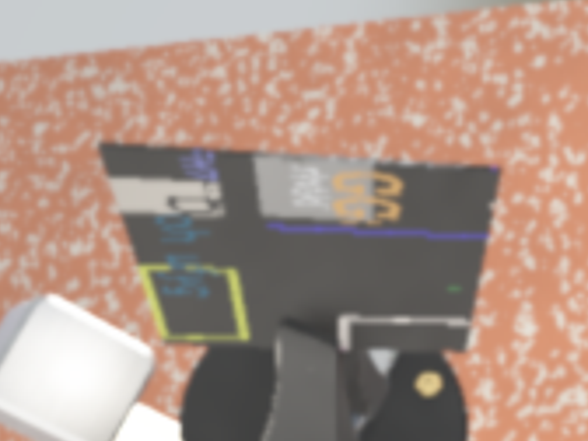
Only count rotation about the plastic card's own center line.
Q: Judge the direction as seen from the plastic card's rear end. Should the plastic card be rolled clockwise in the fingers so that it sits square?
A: no
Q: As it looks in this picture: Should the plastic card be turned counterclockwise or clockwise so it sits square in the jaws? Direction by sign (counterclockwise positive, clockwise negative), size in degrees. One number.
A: -23.8
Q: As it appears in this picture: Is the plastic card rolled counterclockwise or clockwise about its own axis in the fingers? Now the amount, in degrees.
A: counterclockwise, 23.8°
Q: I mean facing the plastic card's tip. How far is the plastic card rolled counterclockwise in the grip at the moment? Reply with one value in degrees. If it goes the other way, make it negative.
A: 23.8
